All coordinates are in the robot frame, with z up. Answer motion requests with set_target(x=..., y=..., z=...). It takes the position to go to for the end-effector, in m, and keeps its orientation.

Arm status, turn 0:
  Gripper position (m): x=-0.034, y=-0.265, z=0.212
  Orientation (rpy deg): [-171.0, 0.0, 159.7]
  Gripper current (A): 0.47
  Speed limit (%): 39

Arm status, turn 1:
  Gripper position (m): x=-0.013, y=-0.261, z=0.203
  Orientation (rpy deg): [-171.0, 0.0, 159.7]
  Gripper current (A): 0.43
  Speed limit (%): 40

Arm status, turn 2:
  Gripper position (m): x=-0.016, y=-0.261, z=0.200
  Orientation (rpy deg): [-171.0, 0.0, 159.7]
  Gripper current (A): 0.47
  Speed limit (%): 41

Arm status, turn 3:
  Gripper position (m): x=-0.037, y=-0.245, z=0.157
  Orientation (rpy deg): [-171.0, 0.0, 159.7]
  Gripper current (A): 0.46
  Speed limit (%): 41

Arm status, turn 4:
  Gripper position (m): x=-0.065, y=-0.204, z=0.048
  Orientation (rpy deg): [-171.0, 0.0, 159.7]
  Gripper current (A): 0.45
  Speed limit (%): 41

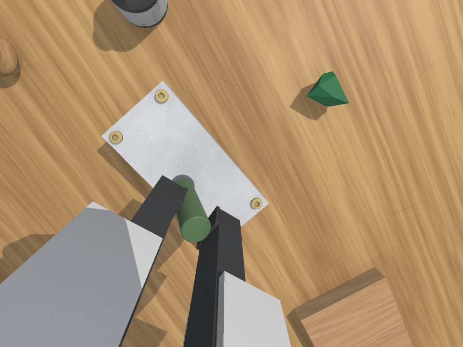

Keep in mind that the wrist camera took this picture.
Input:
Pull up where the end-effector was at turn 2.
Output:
x=-0.016, y=-0.261, z=0.200
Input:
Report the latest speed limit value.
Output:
41%
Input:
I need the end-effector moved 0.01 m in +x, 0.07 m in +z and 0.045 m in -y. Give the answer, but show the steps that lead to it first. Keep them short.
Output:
Now at x=-0.065, y=-0.204, z=0.048
Move by x=0.010, y=-0.045, z=0.070
x: -0.065 + 0.010 = -0.055
y: -0.204 - 0.045 = -0.249
z: 0.048 + 0.070 = 0.118
So: set_target(x=-0.055, y=-0.249, z=0.118)
